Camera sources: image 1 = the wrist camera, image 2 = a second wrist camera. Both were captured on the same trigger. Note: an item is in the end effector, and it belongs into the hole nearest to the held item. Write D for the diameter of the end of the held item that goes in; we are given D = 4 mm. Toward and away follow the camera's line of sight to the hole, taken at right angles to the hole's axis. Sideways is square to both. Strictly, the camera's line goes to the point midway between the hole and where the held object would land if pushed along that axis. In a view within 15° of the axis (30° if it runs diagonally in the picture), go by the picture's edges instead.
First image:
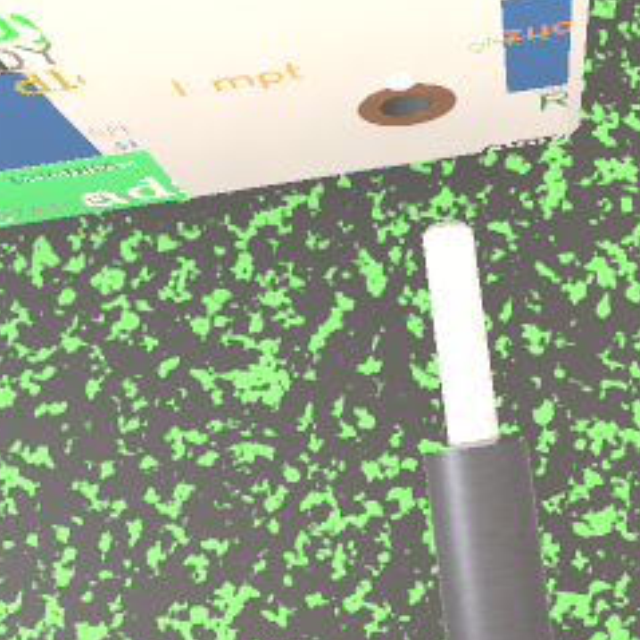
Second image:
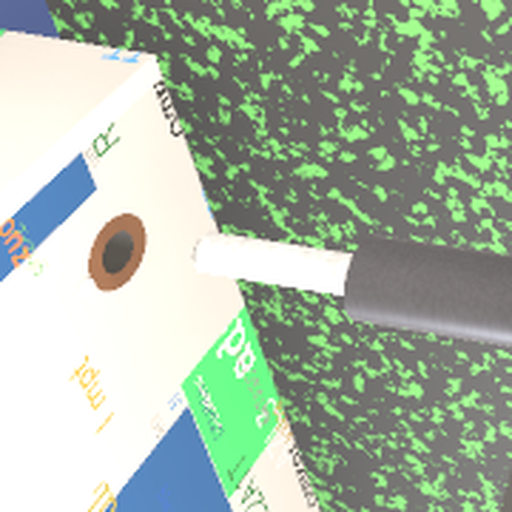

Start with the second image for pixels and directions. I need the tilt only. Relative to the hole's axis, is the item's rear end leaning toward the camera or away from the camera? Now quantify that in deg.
4 deg away
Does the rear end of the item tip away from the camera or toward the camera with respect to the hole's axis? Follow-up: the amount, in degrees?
4 deg away
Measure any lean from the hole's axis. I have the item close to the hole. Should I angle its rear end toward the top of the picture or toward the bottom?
Bottom
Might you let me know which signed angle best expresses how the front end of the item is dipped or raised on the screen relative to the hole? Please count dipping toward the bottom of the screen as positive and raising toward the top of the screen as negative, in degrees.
+3°
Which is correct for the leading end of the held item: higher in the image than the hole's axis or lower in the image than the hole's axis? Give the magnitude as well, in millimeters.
1.8 mm higher
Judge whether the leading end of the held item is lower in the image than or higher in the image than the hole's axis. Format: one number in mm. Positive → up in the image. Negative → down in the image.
1.8
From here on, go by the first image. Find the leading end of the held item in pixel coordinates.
(446, 225)
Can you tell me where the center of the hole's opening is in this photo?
(407, 105)
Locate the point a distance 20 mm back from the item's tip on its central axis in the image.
(478, 474)
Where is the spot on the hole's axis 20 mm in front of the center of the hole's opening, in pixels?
(444, 347)
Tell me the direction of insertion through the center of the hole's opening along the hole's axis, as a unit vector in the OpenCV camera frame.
[-0.16, -0.98, 0.15]
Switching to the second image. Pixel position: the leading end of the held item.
(201, 251)
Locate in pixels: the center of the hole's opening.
(117, 252)
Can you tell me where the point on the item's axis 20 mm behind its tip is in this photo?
(383, 280)
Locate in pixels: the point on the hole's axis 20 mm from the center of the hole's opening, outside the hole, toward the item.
(283, 288)
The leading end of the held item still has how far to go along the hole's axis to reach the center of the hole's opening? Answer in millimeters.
9.9 mm
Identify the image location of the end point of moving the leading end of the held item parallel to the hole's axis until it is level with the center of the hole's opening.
(120, 233)
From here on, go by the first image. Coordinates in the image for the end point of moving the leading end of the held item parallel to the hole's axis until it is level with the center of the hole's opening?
(427, 108)
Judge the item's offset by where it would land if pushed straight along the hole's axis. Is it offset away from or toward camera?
Away
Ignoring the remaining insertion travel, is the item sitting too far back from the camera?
Yes.
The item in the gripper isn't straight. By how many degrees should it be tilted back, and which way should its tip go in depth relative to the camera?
5°, tip away from the camera
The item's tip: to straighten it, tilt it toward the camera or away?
Away, by 5°.
